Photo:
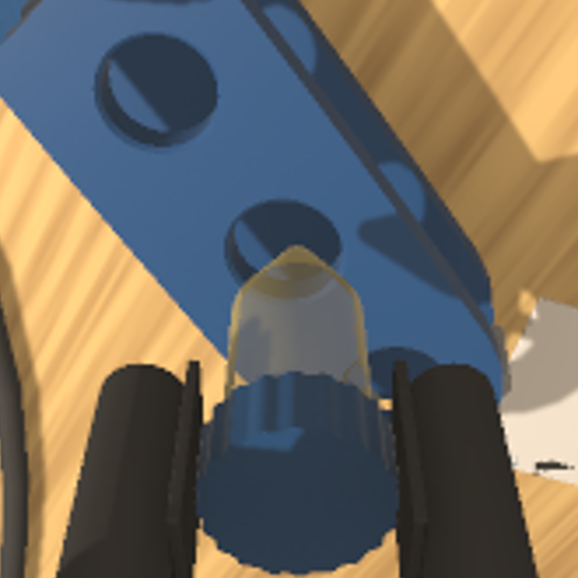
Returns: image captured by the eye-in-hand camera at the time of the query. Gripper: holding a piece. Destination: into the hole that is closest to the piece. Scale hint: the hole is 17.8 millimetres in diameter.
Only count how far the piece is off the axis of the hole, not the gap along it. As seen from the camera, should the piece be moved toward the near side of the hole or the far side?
far

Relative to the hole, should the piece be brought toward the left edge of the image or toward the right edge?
It should be brought toward the left edge.

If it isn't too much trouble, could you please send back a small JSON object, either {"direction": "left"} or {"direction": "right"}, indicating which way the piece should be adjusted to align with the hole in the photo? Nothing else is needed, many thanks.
{"direction": "left"}

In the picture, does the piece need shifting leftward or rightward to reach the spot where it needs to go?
It needs shifting leftward.

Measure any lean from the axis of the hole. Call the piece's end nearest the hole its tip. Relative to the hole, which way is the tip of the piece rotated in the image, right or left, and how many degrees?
Left, 4.7 degrees

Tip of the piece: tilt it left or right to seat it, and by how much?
Right by 4.7°

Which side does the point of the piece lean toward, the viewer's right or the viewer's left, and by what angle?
The viewer's left, 4.7°
